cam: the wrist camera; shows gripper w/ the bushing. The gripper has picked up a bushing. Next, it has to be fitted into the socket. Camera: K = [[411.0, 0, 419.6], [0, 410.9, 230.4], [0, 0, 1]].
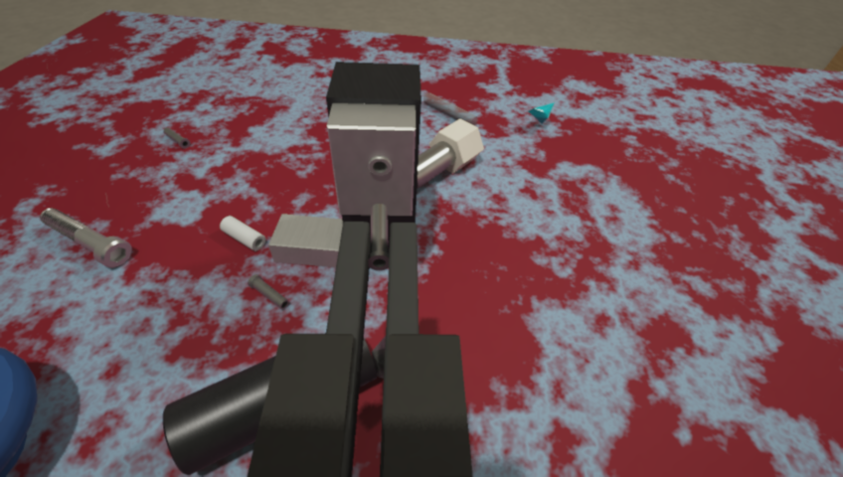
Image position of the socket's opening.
[379, 167]
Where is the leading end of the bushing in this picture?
[379, 209]
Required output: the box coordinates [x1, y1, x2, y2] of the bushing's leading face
[371, 203, 387, 215]
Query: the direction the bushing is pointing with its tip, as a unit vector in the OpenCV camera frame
[-0.07, -0.71, 0.70]
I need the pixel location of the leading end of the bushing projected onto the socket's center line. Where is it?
[376, 216]
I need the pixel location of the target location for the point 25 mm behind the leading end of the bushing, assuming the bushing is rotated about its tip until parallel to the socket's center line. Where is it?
[375, 256]
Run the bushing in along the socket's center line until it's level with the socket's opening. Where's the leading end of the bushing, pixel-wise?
[382, 160]
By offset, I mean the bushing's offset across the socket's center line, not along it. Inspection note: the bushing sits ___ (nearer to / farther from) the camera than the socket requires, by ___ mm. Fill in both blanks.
Nearer to, 4 mm
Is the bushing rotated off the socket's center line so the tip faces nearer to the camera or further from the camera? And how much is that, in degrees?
Further, 1°
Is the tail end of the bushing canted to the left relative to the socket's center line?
No
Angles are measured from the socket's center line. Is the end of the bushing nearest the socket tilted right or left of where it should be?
left
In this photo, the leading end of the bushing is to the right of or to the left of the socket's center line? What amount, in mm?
Right, 1 mm
